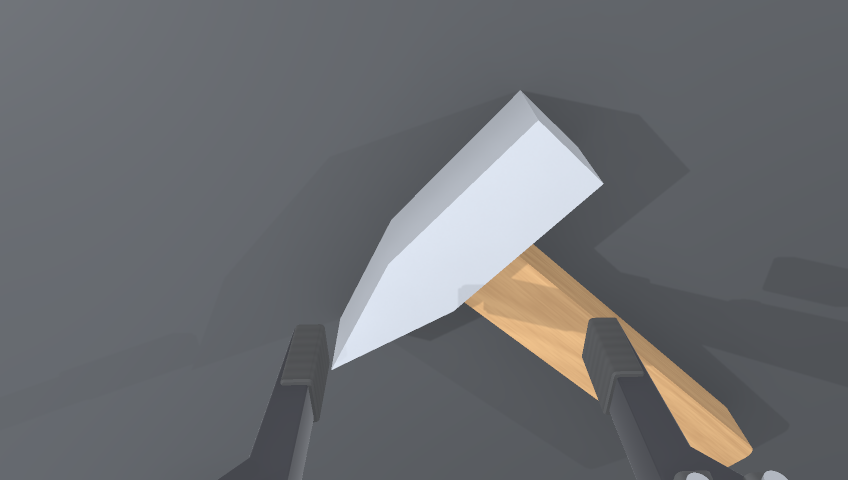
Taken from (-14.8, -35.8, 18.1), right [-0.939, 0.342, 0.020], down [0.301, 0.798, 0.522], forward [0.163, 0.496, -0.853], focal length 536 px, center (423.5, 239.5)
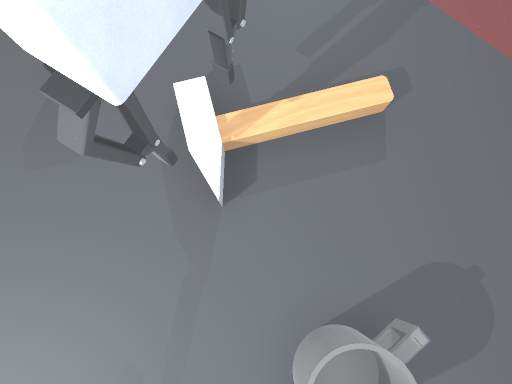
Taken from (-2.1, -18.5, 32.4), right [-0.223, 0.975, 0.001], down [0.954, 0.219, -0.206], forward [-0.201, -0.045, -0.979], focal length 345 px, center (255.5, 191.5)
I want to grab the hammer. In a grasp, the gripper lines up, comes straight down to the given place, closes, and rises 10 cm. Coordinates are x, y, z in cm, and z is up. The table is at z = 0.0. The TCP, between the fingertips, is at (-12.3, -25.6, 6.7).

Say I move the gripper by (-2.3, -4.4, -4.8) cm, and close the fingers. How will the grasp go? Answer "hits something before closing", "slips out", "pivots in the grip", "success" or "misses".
slips out

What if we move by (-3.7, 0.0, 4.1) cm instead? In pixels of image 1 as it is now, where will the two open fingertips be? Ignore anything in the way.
(465, 433) and (818, 424)

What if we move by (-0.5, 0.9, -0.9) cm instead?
(360, 339) and (599, 333)
